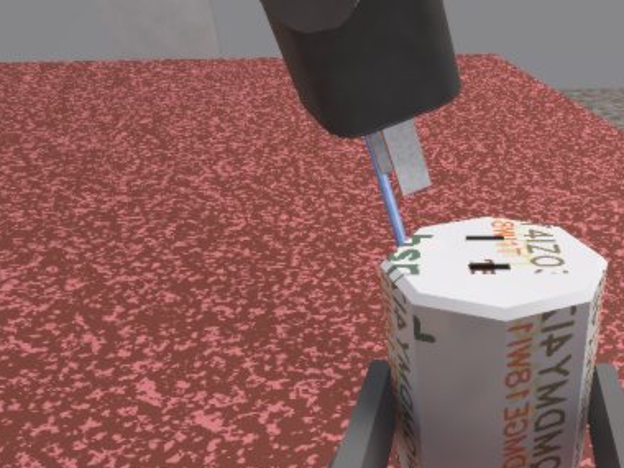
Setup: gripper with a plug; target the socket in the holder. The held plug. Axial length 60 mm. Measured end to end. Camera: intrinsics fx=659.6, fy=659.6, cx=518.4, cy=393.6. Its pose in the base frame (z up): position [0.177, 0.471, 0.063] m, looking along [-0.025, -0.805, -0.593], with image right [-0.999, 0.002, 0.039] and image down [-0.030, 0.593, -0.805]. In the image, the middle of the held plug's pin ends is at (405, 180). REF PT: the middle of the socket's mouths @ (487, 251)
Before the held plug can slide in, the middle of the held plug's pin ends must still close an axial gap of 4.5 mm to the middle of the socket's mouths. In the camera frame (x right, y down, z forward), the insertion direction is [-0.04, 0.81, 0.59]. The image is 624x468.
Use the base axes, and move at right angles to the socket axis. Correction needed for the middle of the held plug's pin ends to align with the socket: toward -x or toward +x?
-x
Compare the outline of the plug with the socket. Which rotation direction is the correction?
Clockwise
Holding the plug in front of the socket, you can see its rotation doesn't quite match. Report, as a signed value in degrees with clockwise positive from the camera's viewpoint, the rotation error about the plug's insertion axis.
-22 degrees
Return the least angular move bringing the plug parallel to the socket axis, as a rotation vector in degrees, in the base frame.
[9, -12, 0]
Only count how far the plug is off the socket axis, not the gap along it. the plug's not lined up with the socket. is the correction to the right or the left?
to the right
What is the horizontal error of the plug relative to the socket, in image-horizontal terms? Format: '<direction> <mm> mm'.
left 15.5 mm
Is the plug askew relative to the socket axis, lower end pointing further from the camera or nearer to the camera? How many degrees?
Further, 8°
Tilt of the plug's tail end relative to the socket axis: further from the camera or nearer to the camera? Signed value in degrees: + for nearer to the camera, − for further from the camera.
8
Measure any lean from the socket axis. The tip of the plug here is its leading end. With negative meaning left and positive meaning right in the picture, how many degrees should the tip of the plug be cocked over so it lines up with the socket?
-13°
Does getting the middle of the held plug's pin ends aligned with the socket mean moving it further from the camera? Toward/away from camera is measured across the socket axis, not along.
No
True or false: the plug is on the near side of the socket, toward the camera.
False
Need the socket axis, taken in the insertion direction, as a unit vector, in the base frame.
[0.00, 0.00, -1.00]
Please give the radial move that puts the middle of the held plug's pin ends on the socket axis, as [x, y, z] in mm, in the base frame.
[-18.0, 24.6, 0.1]
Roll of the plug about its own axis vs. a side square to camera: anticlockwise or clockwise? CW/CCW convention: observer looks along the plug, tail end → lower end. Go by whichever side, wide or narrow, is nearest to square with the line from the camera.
Anticlockwise
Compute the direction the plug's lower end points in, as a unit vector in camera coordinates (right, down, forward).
[0.17, 0.70, 0.70]
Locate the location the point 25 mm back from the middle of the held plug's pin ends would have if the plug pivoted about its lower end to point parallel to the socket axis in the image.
(397, 46)
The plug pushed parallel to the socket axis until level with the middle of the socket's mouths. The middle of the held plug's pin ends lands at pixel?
(406, 201)
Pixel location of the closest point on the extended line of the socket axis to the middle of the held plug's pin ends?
(487, 228)
